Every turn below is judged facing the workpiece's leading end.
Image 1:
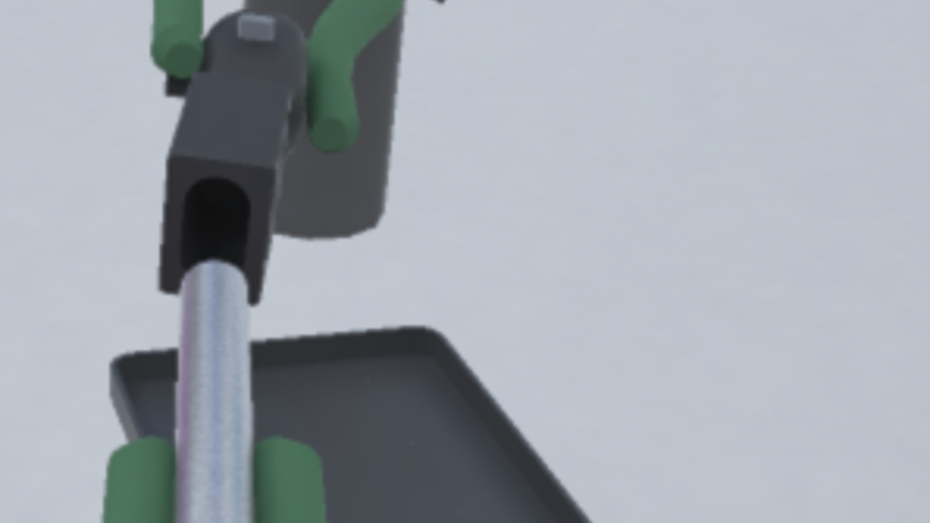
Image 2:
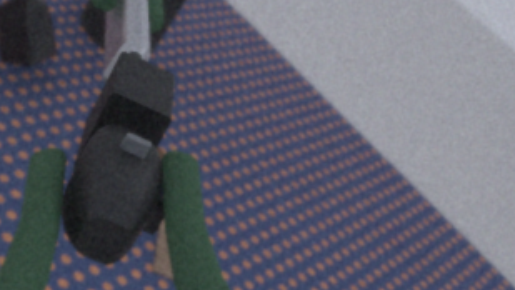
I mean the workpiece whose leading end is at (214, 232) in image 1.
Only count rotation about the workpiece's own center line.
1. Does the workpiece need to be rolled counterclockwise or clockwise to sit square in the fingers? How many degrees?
23° clockwise
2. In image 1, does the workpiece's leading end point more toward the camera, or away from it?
Toward
